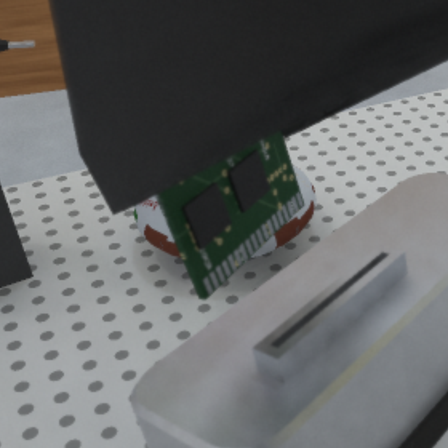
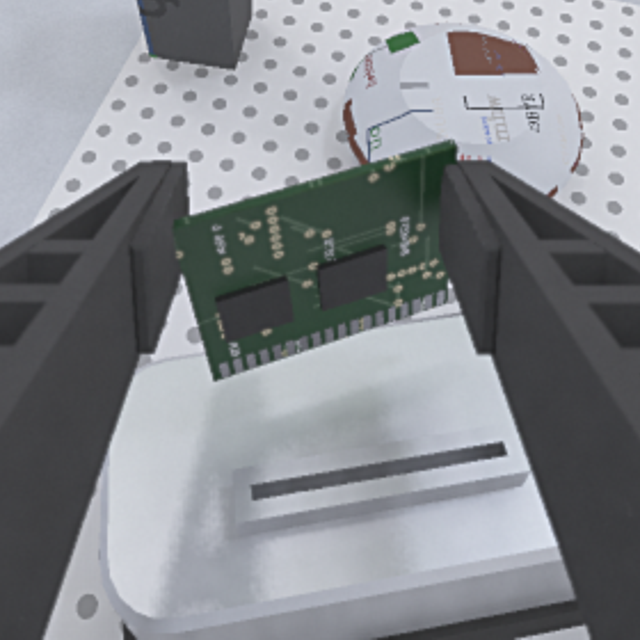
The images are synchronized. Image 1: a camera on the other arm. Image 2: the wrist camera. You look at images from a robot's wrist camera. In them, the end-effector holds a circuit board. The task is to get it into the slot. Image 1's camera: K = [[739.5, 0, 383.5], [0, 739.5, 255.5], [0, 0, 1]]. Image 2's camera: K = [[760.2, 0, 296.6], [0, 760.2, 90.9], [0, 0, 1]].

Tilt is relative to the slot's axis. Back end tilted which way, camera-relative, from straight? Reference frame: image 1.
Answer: Away from the camera.
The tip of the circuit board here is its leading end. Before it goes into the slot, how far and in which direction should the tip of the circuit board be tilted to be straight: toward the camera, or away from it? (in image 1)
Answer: 2.0° away from the camera
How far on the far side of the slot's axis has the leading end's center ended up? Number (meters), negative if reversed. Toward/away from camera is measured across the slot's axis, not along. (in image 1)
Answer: 0.0095
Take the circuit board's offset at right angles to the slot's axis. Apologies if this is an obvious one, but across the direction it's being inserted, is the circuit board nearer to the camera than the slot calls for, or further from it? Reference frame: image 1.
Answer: further
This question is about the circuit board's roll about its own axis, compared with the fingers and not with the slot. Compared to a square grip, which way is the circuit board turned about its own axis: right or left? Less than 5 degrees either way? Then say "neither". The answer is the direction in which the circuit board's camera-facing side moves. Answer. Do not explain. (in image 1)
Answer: Right
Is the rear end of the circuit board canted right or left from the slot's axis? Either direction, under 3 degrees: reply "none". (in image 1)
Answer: Left
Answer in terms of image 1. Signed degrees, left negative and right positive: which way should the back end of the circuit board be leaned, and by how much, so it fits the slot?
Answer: +5.7°
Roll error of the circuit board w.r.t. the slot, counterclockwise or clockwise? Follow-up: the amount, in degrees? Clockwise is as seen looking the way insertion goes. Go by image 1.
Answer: Counterclockwise, 9.1 degrees
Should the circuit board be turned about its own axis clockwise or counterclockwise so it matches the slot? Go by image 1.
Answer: Clockwise
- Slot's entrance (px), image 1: (334, 296)
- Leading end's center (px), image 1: (256, 249)
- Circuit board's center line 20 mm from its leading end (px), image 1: (226, 165)
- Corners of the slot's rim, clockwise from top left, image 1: (269, 344), (382, 251), (389, 254), (277, 348)
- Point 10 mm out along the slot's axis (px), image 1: (326, 256)
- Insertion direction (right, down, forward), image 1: [0.12, 0.84, 0.53]
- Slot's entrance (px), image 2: (380, 470)
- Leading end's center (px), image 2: (332, 338)
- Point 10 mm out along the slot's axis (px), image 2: (384, 442)
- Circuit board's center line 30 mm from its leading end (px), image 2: (319, 203)
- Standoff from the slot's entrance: 0.0097 m
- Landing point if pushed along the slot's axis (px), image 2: (331, 367)
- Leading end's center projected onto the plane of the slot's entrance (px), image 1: (265, 286)
